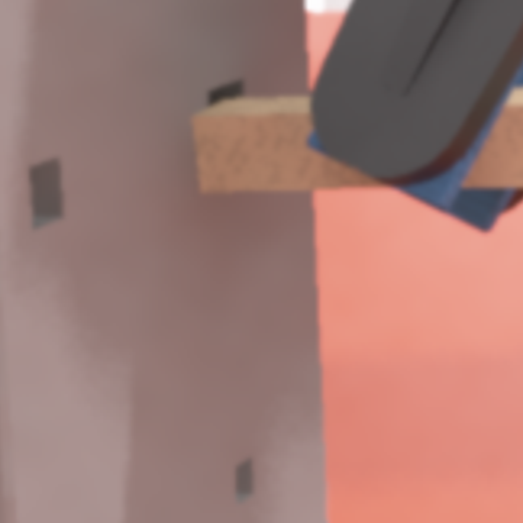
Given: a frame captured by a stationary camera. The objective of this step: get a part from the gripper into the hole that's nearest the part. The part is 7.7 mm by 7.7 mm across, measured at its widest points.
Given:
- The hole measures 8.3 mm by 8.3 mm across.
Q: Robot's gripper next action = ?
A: Swing the part's rear end 2.3° down in the image, pivoting on its tip. Turn it 3.5° clockwise, as seen from its rear end. Shift the part 2.1 mm up in the image and 3.8 mm farther from the camera. Then slide it straight in.
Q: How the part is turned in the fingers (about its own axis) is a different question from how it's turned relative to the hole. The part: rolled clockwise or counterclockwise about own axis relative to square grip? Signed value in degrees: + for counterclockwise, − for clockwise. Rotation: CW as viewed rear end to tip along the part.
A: +24.5
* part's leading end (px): (213, 145)
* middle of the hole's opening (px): (227, 124)
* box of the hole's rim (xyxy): [207, 78, 246, 171]
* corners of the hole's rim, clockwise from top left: (207, 90), (242, 78), (246, 157), (211, 171)
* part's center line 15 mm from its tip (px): (354, 141)
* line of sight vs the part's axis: 63.8°
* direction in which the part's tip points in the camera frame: [-0.77, -0.01, 0.63]
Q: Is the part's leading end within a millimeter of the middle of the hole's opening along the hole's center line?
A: yes
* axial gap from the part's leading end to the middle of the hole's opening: 0.3 mm
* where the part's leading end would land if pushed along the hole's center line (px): (210, 145)
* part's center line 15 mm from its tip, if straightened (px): (355, 147)
